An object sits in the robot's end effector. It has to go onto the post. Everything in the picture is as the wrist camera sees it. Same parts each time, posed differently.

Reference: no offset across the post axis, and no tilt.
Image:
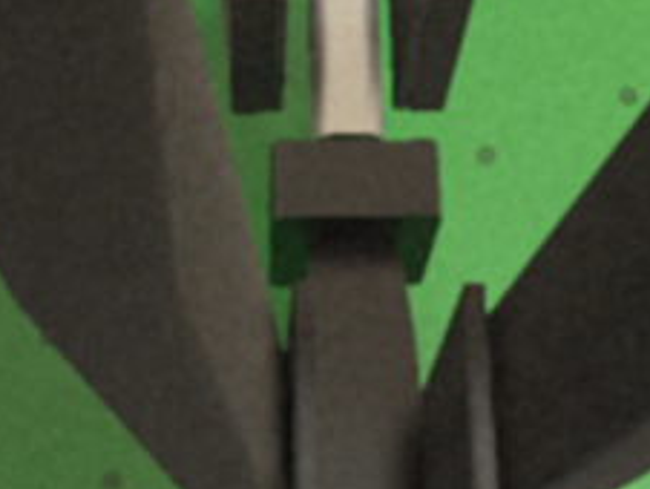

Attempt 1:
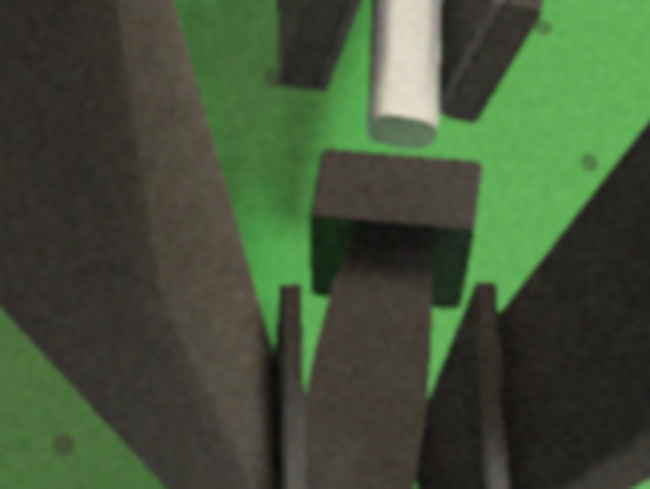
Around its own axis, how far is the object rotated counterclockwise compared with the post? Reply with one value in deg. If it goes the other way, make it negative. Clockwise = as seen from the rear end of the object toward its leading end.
16.1
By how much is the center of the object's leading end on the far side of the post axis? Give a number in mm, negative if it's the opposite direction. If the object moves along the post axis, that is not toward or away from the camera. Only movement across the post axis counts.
3
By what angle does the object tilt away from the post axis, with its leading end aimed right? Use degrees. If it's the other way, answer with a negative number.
5.5
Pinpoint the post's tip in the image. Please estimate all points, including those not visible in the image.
[401, 132]
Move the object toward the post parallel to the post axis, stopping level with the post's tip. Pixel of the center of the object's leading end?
[399, 144]

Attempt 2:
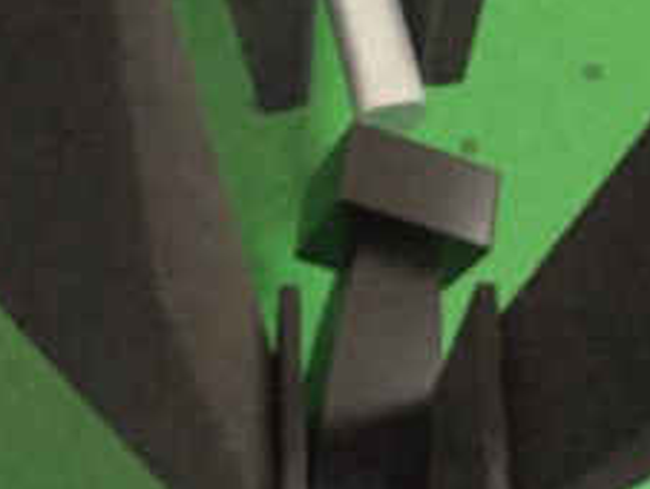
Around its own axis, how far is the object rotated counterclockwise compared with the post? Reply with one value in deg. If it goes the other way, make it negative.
-18.3
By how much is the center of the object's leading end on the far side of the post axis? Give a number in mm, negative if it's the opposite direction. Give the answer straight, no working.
-3
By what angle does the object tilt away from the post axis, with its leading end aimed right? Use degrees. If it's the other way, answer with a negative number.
20.3
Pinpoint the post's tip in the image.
[392, 119]
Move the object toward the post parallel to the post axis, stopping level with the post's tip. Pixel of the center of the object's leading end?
[382, 107]

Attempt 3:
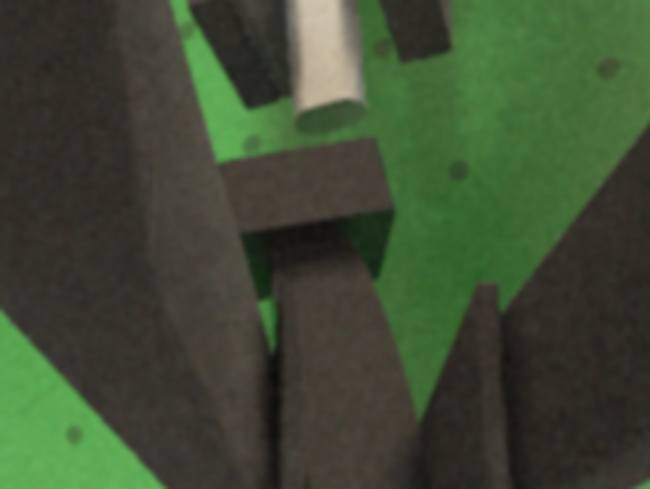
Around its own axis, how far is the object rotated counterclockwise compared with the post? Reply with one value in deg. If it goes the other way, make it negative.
-21.8
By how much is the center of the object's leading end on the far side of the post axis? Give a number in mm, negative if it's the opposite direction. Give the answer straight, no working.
2
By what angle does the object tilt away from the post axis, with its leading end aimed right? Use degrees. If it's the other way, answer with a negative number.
-8.5
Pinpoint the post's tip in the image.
[330, 117]
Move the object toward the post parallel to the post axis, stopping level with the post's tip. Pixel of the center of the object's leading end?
[289, 131]

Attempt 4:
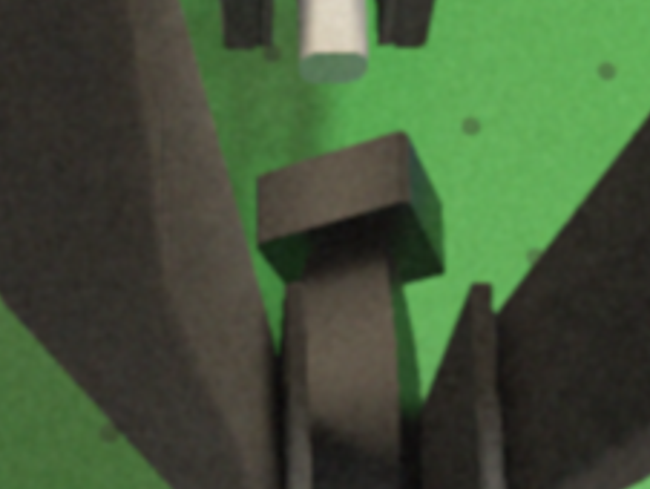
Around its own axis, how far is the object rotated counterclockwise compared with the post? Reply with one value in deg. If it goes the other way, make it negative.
26.3
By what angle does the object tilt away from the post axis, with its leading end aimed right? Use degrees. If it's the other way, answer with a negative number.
1.0
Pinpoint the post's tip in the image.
[333, 67]
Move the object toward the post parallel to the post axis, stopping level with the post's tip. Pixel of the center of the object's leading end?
[345, 66]

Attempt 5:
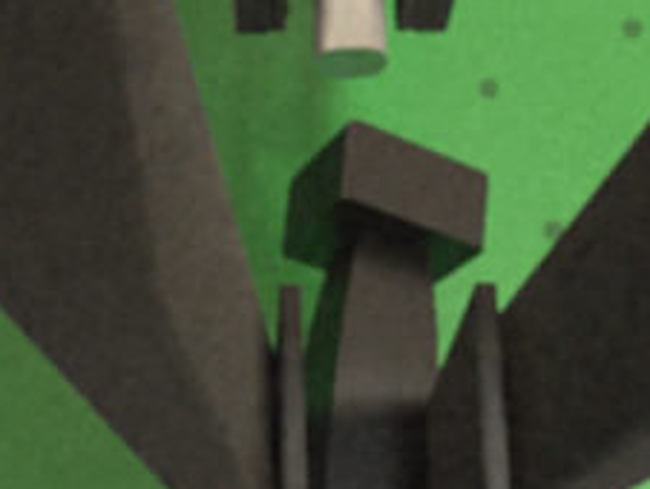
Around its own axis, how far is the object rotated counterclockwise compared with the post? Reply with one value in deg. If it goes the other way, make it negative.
-25.2
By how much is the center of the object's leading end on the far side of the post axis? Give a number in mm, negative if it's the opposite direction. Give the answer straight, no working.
1
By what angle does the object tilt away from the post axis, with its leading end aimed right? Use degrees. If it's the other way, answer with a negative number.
6.7
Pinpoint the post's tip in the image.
[351, 63]
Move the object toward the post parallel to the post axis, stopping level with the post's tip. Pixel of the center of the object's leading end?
[383, 64]

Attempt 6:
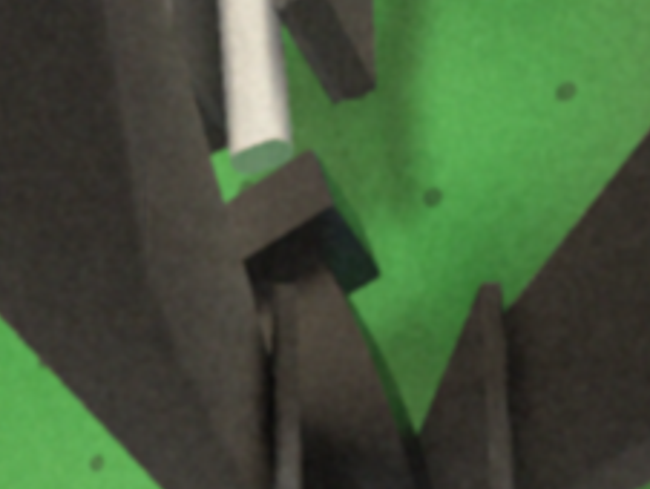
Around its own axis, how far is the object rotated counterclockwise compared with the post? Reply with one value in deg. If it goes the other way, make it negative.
1.2
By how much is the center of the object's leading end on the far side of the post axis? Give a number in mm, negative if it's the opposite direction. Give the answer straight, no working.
-5
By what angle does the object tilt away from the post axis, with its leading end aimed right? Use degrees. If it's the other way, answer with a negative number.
-11.2
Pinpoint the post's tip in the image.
[261, 156]
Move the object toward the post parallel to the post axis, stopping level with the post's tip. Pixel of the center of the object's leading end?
[265, 132]

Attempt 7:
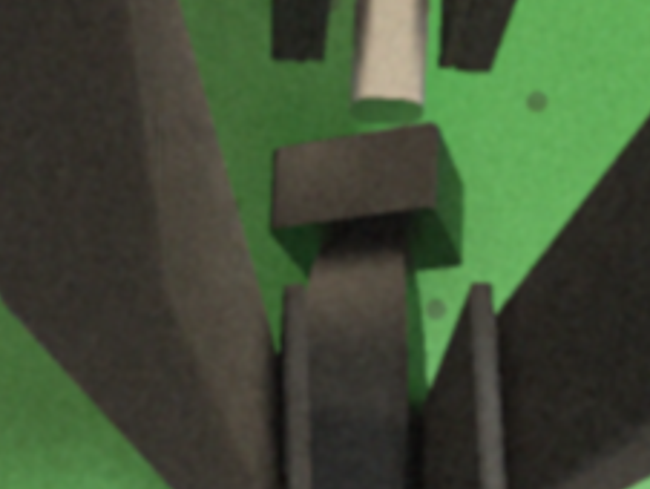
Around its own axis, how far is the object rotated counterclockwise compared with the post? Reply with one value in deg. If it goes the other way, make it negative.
22.8
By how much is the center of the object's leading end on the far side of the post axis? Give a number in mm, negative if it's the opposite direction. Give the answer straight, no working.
0
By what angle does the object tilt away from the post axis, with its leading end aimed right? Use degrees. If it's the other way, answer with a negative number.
-0.6
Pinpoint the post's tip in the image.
[386, 111]
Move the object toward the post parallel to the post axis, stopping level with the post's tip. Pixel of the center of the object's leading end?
[374, 110]
